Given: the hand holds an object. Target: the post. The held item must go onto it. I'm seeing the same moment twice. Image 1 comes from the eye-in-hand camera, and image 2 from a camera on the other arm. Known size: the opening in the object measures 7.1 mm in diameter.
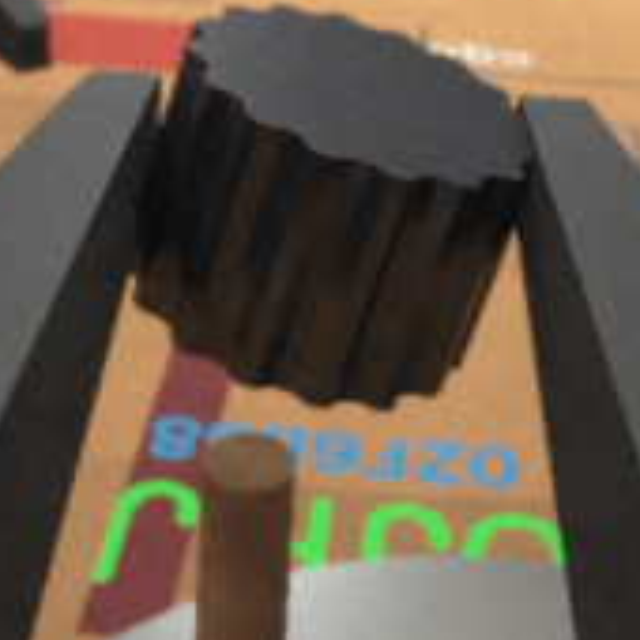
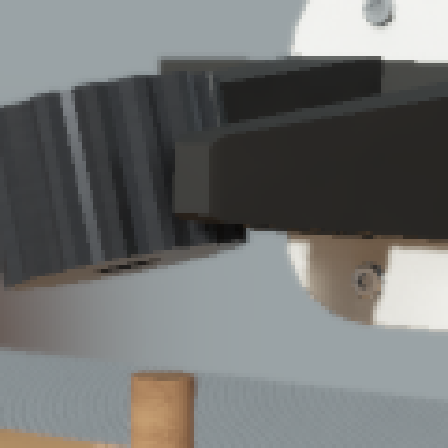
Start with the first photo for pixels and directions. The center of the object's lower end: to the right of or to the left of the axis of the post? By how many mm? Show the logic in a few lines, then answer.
Leading end at [293, 295], post at [248, 461]
Gap along the axis ≈ 11.5 mm
Pushed straight on, it lands at [286, 435]
Its miss has a component of 36.1 px right
Scale that way ≈ 13.68 px/mm
Offset = 36.1 / 13.68 = 2.6 mm
Answer: Right, 2.6 mm
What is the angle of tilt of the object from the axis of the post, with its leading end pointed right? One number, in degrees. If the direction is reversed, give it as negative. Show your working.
Leading end at [293, 295]
10 mm back along its center line: [335, 175]
If it were straight, that would be at [300, 168]
The difference has a component of 35.6 px right
At about 14.17 px/mm, that's 35.6 / 14.17 = 2.5 mm
Its rear end leans asin(2.5 / 10) = 14° that way, so its leading end points left
Answer: -14
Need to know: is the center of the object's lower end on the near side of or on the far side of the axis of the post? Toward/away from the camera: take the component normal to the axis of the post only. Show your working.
The first photo: leading end at [293, 295], post at [248, 461]
The second photo: leading end at [126, 266], post at [163, 375]
Let g be the gap along the axis, d the offset away from the first photo's camera, and s the offset to the right in the first photo
s ≈ 2.6 mm
In the first photo it looks 11.3 mm out along the axis: 0.82 g + 0.58 d - 0.01 s = 11.3
In the second photo it looks 11.2 mm out along the axis: 0.99 g - 0.12 d + 0.07 s = 11.2
Solving: g = 11.5 mm, d = 3.2 mm
Answer: Far side
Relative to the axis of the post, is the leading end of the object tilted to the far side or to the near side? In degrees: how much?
Far side, 1°
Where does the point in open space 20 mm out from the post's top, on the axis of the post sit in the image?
[260, 208]
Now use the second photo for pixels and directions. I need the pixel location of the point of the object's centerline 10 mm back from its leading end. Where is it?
[108, 170]
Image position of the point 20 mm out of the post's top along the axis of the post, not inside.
[166, 183]
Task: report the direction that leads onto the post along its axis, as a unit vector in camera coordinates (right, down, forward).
[-0.01, 0.97, 0.24]
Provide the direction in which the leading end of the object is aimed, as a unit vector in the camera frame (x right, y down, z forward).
[0.19, 0.98, 0.09]
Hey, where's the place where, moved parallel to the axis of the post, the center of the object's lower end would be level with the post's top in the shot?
[125, 376]
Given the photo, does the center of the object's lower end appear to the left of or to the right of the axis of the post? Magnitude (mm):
Left, 4.0 mm
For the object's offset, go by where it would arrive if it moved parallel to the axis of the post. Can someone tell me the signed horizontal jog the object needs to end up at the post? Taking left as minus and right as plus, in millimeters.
+4.0 mm
